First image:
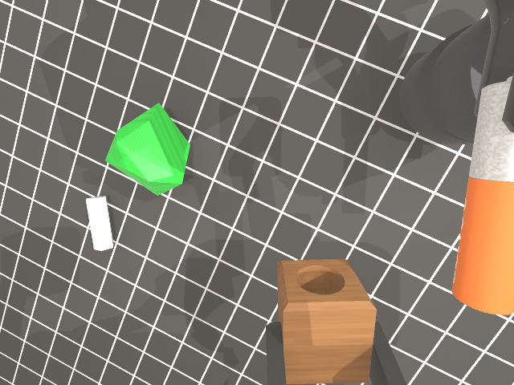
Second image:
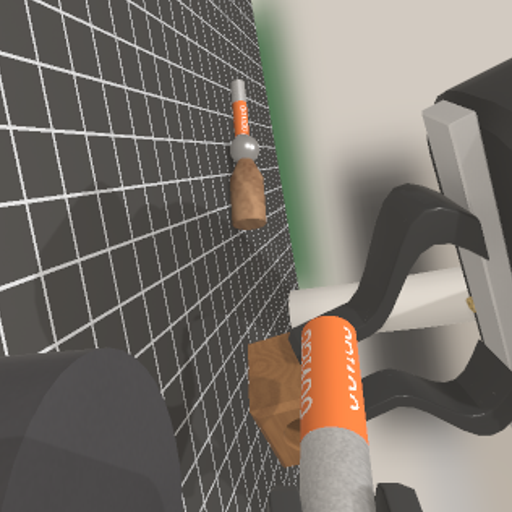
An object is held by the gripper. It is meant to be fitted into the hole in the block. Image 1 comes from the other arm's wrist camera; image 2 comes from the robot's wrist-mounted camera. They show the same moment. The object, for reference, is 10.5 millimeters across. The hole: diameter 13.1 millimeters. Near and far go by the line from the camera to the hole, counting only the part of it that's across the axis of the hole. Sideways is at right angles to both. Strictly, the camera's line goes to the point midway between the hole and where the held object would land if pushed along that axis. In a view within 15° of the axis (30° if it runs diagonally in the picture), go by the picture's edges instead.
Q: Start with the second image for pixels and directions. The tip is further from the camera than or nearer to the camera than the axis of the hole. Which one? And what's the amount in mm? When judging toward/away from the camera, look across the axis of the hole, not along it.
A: Nearer, 34 mm

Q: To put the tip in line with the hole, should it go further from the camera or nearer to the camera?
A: Further

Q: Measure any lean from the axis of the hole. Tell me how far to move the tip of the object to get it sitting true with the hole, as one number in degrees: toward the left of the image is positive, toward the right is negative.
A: 6°

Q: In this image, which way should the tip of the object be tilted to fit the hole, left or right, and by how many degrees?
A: Left, 6 degrees

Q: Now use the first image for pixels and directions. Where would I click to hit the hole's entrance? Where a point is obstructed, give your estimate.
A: x=319, y=278

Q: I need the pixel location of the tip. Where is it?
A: x=481, y=300

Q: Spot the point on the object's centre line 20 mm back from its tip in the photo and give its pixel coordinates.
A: x=497, y=210

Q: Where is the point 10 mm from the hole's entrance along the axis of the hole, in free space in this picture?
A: x=320, y=245

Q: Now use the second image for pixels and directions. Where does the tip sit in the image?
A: x=328, y=334

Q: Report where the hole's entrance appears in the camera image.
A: x=311, y=434

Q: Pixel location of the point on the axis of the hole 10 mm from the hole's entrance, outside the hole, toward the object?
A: x=316, y=472

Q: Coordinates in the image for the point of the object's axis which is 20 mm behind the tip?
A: x=332, y=415

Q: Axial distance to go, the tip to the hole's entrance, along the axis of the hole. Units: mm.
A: 3 mm

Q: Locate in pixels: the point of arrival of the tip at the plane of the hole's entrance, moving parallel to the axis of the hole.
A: x=326, y=323

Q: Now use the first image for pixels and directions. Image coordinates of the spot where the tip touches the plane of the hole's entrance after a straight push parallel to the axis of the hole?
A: x=478, y=313

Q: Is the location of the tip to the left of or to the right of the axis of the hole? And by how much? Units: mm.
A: Right, 34 mm

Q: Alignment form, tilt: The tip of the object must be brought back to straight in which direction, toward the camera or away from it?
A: The tip must be brought back 6° away from the camera.
